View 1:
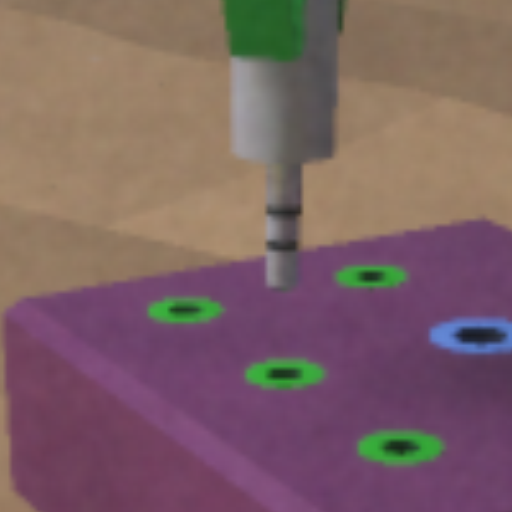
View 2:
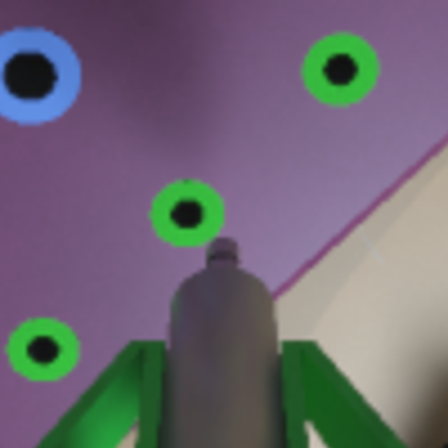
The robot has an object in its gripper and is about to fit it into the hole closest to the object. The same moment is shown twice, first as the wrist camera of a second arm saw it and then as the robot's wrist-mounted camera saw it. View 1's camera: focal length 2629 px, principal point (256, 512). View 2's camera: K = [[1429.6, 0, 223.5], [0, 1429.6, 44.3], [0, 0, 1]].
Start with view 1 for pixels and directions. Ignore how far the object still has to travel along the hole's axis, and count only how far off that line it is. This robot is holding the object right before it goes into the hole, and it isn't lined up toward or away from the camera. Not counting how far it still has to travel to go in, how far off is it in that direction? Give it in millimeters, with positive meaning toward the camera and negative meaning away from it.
+3.6 mm
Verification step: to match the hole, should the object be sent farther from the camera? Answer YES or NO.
YES
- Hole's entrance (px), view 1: (285, 374)
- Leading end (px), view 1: (282, 287)
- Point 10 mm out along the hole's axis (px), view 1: (283, 283)
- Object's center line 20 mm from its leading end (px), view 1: (285, 92)
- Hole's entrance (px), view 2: (187, 213)
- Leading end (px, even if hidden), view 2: (223, 249)
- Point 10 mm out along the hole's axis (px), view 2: (190, 254)
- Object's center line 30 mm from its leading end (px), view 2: (222, 405)
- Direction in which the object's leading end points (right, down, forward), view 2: [0.00, -0.31, 0.95]
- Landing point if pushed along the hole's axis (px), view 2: (218, 205)
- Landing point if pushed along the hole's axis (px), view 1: (283, 386)
